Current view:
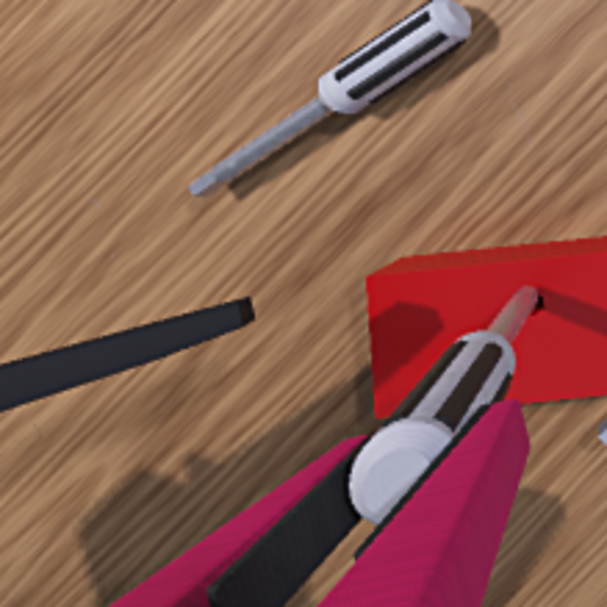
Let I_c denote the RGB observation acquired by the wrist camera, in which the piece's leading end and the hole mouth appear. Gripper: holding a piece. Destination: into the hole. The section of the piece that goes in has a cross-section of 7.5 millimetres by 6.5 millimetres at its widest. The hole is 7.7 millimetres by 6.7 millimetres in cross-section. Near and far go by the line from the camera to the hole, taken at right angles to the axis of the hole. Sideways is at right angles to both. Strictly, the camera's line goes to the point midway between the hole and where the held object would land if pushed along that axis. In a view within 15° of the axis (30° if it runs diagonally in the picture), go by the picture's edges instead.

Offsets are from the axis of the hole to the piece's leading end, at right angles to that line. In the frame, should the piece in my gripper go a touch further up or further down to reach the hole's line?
down

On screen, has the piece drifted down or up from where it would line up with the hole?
Up

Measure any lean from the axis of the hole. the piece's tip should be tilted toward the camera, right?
yes

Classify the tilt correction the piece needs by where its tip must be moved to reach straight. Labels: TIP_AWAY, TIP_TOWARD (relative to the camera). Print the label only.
TIP_TOWARD
